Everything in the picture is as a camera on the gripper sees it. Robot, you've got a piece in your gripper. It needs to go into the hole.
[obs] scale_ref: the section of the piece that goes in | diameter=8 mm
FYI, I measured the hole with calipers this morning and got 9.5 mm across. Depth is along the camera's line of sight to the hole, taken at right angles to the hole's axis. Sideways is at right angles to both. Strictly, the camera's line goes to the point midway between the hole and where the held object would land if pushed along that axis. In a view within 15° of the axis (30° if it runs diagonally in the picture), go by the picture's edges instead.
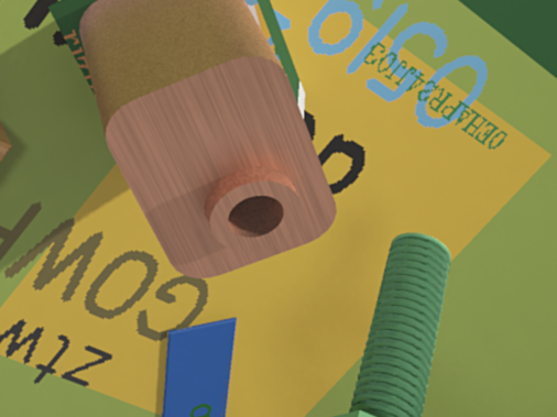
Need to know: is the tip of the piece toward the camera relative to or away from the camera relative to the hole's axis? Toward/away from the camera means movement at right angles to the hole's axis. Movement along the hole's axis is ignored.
toward
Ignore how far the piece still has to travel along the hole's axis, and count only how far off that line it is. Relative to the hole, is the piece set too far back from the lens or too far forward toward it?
Too far forward toward the lens, 8.3 mm.
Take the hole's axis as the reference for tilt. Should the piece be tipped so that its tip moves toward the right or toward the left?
Its tip should move toward the left.
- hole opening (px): (255, 216)
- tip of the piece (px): (420, 250)
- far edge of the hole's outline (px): (265, 234)
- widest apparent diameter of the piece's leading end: 62 px
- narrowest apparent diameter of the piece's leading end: 35 px
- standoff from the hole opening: 25.7 mm
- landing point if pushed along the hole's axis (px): (351, 136)
